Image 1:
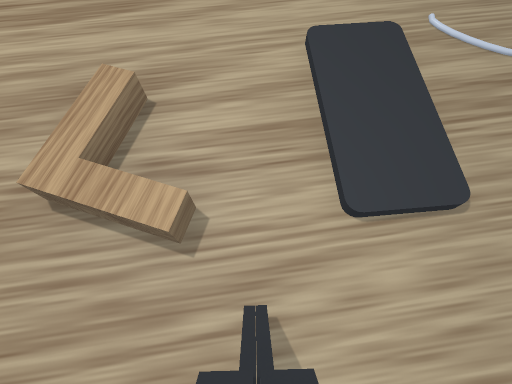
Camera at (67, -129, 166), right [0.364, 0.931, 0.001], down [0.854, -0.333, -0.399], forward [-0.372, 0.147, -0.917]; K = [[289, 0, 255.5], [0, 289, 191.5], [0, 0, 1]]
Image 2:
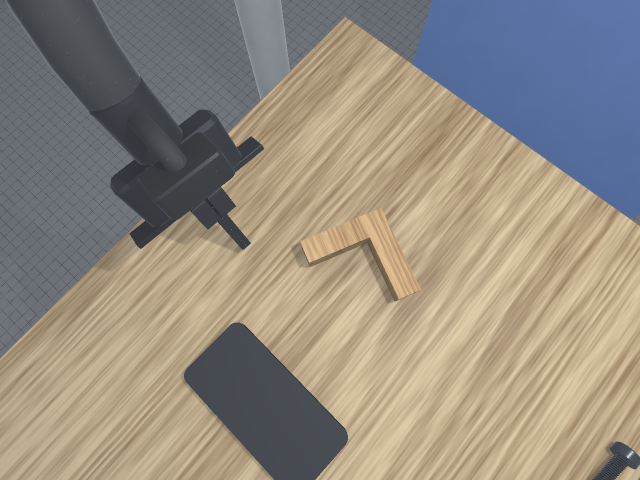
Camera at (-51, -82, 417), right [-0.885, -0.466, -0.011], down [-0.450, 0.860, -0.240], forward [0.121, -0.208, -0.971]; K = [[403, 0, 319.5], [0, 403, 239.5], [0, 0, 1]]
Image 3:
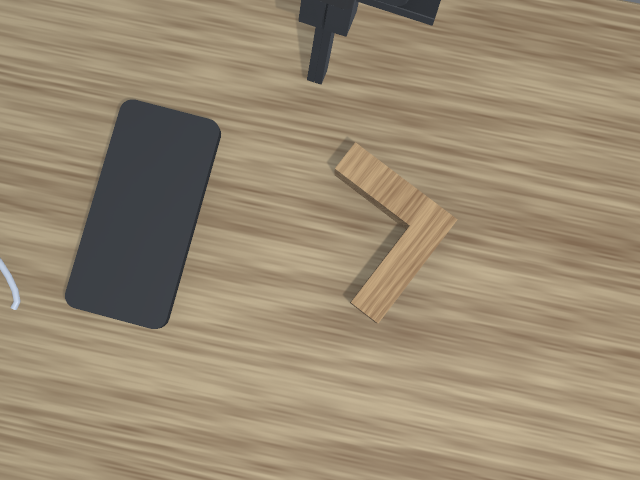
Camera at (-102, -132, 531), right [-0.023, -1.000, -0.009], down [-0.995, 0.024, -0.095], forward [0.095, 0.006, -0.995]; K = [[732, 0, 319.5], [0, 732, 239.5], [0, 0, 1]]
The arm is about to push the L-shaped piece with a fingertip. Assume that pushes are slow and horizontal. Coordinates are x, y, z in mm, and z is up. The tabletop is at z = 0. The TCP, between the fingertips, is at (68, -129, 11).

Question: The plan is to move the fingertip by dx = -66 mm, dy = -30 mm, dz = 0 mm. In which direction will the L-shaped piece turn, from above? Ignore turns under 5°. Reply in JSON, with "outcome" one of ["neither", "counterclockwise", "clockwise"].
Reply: {"outcome": "neither"}

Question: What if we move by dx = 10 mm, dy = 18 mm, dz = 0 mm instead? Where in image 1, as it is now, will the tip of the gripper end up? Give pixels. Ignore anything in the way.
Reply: (296, 326)

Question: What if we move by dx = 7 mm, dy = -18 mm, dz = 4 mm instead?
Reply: (223, 351)
